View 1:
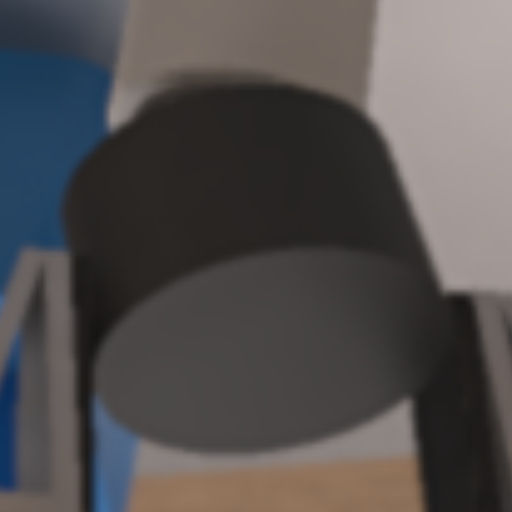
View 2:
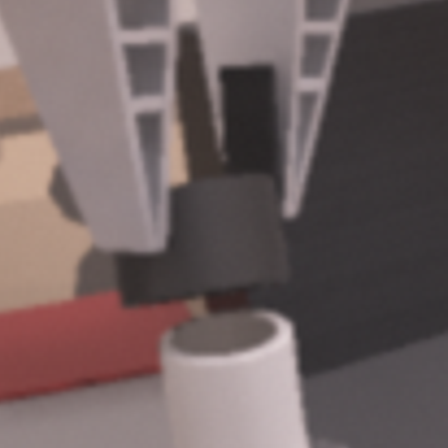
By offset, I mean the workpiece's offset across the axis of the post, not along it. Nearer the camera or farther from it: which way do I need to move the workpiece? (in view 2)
Nearer the camera.

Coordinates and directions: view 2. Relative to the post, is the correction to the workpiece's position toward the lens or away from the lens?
Toward the lens

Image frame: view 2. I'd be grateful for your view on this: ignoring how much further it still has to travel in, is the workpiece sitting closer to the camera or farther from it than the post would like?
farther

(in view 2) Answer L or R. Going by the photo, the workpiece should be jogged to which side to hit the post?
R

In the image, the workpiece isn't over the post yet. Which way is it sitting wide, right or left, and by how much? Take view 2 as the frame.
Left, 1.7 mm

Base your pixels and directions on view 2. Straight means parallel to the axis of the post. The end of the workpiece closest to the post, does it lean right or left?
It leans right.

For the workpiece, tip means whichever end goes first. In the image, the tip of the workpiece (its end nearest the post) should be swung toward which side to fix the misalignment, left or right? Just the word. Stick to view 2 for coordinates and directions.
left

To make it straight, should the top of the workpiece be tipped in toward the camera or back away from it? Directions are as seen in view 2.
It should be tipped 22 degrees in toward the camera.

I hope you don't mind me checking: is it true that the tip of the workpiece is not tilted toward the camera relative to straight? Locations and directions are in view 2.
No

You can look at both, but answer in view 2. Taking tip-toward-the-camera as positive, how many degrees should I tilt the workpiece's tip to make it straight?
-22 degrees
